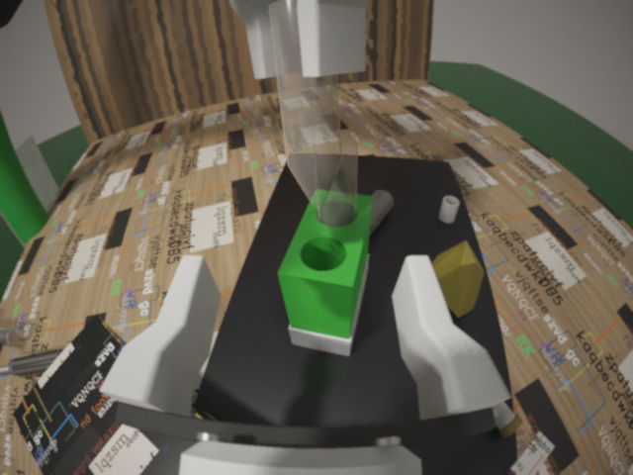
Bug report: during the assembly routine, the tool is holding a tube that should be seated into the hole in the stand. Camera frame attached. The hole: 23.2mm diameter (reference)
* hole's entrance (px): (323, 253)
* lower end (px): (318, 203)
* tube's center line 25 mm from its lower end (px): (313, 147)
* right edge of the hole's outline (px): (346, 251)
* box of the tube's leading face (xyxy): [312, 200, 324, 206]
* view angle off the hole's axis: 43 degrees
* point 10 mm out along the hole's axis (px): (322, 238)
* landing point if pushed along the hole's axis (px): (321, 254)
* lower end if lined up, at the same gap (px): (320, 202)
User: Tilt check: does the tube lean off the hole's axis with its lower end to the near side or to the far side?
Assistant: near side
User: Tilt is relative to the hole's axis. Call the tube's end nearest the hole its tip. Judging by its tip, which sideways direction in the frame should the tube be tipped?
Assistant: Left
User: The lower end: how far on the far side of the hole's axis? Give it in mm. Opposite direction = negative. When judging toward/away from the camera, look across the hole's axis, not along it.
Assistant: -0.8
